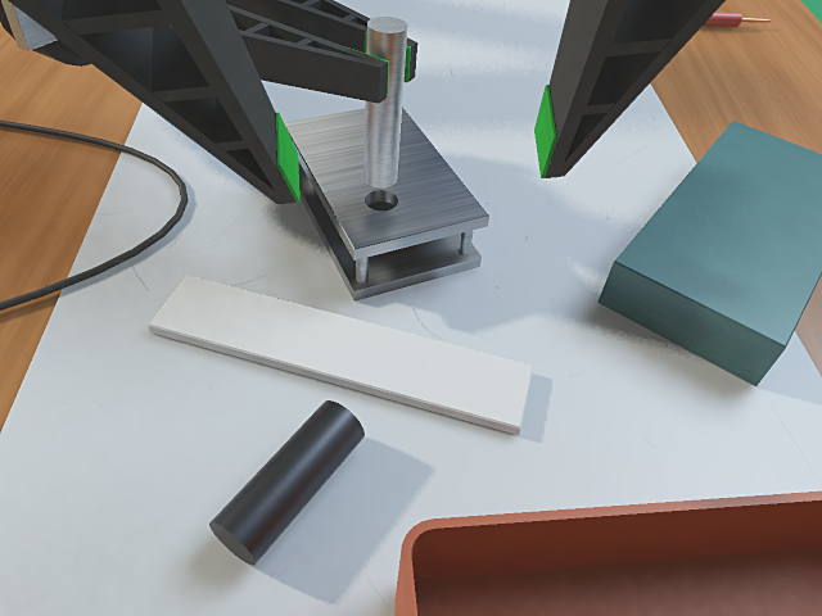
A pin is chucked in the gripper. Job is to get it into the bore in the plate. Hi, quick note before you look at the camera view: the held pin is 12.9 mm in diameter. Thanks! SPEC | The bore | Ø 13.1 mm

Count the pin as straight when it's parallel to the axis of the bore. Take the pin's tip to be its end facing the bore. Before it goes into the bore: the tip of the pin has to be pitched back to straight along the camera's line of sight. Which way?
Away from the lens
